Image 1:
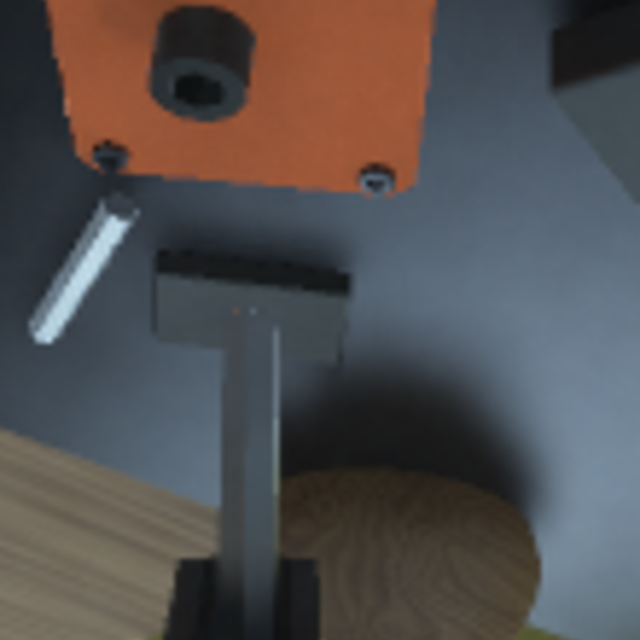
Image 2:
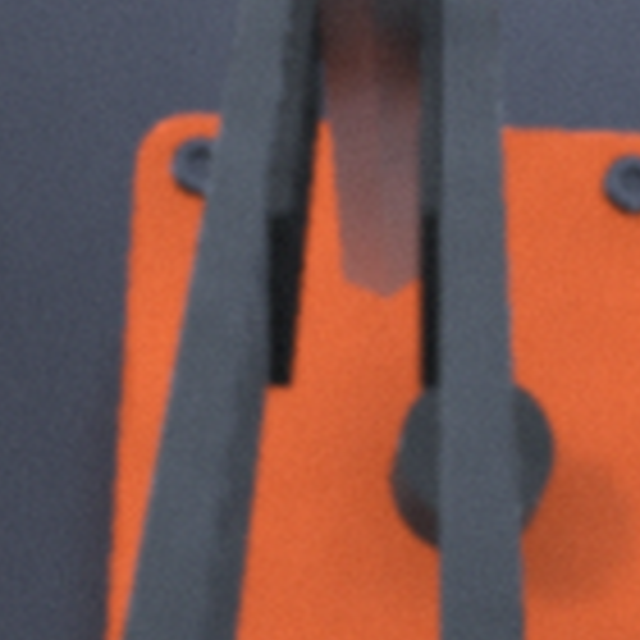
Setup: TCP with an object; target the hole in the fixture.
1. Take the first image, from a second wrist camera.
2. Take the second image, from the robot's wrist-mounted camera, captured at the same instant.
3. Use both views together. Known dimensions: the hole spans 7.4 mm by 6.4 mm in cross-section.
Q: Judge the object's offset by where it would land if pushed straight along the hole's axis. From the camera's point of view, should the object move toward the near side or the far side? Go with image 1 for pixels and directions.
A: Toward the near side.

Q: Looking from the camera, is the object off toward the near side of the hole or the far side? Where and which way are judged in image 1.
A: Far side

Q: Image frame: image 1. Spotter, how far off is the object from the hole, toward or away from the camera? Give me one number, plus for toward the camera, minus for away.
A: -2 mm

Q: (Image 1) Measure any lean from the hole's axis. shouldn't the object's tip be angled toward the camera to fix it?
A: yes

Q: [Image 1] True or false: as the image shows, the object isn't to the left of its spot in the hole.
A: True

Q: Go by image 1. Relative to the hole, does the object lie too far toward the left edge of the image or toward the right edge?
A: It lies too far toward the right edge.

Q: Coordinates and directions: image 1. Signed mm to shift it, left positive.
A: 11 mm

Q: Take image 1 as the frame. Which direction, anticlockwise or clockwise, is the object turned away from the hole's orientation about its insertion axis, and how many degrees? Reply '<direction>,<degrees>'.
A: anticlockwise,6

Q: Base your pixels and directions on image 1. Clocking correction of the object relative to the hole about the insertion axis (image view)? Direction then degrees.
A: CW 6 deg

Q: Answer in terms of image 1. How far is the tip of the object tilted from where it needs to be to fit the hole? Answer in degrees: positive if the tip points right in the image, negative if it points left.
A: -6°
